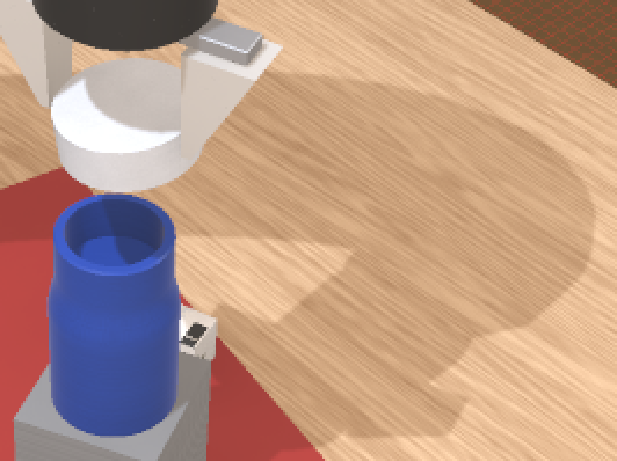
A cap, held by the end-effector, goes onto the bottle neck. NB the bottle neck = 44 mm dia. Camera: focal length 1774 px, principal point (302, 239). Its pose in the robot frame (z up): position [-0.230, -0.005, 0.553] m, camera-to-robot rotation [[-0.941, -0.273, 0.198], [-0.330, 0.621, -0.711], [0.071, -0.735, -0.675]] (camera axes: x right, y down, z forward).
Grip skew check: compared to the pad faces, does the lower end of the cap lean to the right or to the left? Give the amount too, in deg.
Right, 6°

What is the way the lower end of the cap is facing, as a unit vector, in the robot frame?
[-0.10, -0.06, -0.99]

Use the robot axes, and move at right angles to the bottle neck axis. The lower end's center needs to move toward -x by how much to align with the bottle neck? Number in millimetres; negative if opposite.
-6.7

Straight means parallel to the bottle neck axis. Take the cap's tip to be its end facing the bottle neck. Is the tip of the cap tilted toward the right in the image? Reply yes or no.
yes

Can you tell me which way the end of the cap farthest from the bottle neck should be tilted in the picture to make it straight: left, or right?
Right

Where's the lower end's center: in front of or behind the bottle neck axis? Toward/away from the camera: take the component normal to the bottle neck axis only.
In front

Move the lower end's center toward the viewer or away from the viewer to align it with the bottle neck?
Away

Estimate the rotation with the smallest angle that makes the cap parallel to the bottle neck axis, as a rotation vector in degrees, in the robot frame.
[4, -6, 0]

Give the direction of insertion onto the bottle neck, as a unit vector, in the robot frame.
[0.00, 0.00, -1.00]
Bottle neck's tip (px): (114, 231)
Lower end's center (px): (131, 143)
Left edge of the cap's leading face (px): (58, 149)
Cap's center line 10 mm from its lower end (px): (128, 121)
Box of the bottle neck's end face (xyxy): [55, 193, 173, 272]
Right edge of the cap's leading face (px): (204, 137)
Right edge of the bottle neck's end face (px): (173, 232)
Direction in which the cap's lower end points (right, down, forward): [0.05, 0.72, 0.69]
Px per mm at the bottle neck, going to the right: 2.8
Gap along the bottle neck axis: 44.3 mm
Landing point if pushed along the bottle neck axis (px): (130, 238)
